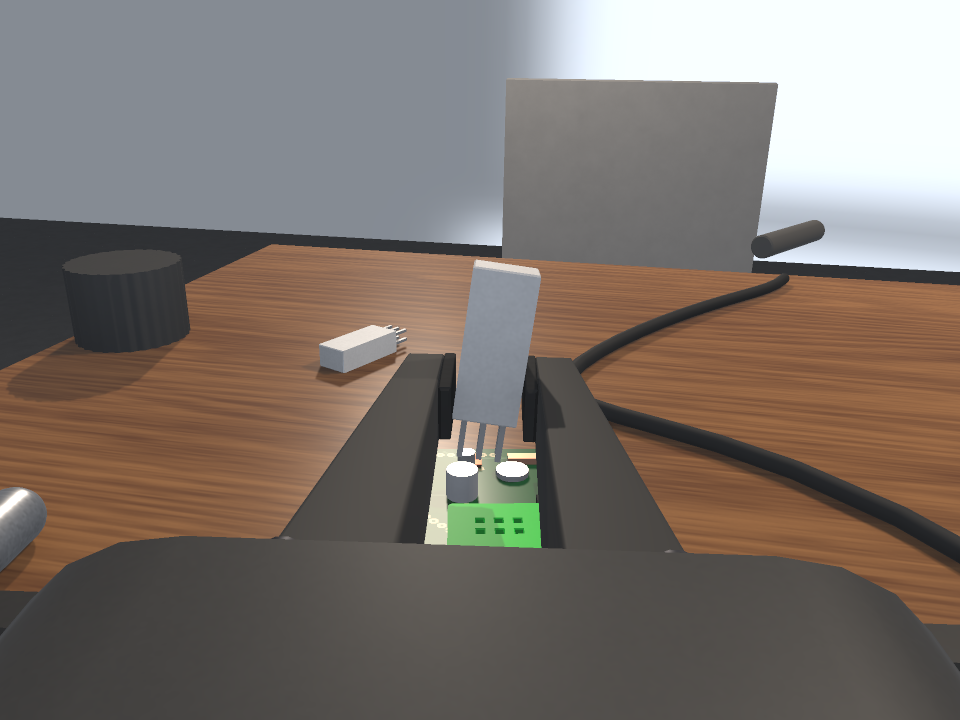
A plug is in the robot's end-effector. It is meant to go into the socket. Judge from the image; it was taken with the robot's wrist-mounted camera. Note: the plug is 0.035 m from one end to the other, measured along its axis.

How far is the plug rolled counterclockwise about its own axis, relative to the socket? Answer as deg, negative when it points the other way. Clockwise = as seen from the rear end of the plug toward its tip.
-3
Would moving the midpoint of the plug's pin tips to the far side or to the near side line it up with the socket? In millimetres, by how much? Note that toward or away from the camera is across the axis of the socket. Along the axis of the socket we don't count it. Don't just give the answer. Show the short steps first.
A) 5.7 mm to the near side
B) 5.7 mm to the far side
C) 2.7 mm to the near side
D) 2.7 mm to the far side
Tip at (478, 454), socket at (499, 525)
Gap along the axis ≈ 11.4 mm
Pushed straight in, it lands at (477, 508)
Its miss has a component of 16.6 px to the far side
Scale that way ≈ 2.92 px/mm
Offset = 16.6 / 2.92 = 5.7 mm
Answer: A
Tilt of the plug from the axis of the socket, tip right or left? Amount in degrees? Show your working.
Tip at (478, 454)
30 mm back along its center line: (502, 296)
If it were straight, that would be at (480, 297)
The difference has a component of 21.8 px right
At about 5.81 px/mm, that's 21.8 / 5.81 = 3.8 mm
Its rear end leans asin(3.8 / 30) = 7° that way, so its tip points left
Answer: 7° left
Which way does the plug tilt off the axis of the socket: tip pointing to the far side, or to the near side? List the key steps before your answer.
Tip at (478, 454)
30 mm back along its center line: (502, 296)
If it were straight, that would be at (480, 297)
The difference has a component of 4.0 px to the far side
At about 1.61 px/mm, that's 4.0 / 1.61 = 2.5 mm
Its rear end leans asin(2.5 / 30) = 5° that way, so its tip points to the near side
Answer: near side
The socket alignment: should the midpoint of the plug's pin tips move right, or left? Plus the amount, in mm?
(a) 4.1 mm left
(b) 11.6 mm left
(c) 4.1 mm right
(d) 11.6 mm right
c
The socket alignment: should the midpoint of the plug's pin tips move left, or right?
right
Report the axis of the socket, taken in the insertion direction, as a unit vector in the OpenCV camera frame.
[-0.01, 0.94, 0.35]
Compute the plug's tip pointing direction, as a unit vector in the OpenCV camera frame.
[-0.14, 0.95, 0.27]
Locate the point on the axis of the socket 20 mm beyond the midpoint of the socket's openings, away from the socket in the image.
(501, 426)
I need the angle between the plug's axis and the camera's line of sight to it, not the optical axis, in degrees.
67
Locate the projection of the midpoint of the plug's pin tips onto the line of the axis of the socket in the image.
(500, 470)
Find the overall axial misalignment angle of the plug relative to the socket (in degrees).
9
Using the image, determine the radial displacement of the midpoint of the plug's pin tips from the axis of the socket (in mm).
7.0
